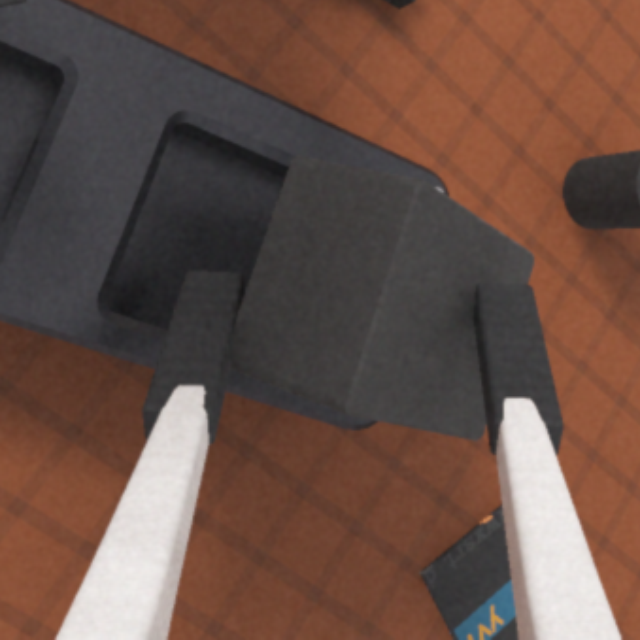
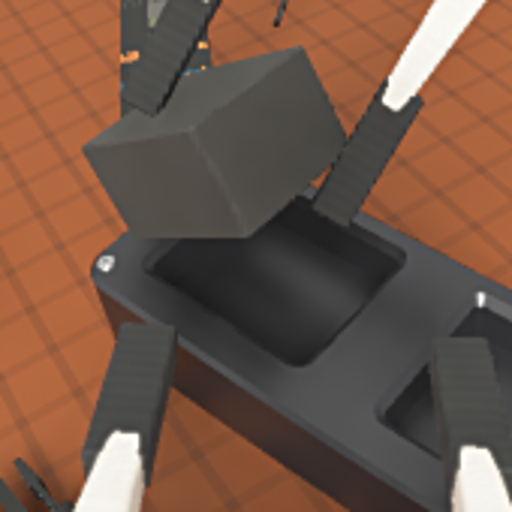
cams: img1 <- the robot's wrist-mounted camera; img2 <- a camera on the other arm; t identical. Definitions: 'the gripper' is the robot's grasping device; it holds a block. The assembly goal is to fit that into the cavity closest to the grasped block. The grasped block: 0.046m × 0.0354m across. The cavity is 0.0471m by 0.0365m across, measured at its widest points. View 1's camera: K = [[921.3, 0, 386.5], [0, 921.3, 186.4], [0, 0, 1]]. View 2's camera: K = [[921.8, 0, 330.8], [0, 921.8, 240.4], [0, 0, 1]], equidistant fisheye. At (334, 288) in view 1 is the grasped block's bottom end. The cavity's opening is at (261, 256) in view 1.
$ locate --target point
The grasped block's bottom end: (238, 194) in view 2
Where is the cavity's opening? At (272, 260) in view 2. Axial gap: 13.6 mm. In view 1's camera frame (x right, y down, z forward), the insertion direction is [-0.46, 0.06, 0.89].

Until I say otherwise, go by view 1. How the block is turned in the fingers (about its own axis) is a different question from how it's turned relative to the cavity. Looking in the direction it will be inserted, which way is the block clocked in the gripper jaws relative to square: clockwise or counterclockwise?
Clockwise
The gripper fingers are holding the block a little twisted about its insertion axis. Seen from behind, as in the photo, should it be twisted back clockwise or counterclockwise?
Counterclockwise
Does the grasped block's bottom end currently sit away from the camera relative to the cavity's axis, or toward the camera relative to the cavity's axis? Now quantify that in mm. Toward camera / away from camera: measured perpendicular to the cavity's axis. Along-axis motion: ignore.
Away, 9.1 mm
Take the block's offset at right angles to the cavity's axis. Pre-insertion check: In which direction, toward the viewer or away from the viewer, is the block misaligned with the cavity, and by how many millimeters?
Away from the viewer, 9.1 mm
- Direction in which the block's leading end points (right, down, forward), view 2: [0.42, 0.82, 0.39]
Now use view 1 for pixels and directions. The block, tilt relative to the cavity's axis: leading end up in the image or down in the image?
Up
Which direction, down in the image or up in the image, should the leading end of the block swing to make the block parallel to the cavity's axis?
Down
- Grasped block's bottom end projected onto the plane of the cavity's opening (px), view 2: (245, 234)
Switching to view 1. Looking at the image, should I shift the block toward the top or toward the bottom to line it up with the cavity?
Shift it toward the top of the image.
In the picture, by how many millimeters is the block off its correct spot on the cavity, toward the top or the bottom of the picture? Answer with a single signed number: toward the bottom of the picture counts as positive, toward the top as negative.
+5.2 mm
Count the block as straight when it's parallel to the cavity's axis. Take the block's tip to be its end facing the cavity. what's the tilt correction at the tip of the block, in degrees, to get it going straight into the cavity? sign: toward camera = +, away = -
-28.9°
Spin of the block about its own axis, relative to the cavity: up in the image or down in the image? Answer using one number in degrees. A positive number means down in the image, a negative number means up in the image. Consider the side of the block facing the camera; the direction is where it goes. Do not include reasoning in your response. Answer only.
2.3
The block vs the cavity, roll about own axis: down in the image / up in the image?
Down
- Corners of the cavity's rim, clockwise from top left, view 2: (145, 263), (249, 174), (402, 256), (300, 363)
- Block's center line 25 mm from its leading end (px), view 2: (186, 98)
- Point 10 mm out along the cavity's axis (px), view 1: (281, 256)
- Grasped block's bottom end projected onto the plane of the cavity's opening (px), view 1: (305, 286)
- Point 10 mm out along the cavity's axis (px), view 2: (267, 230)
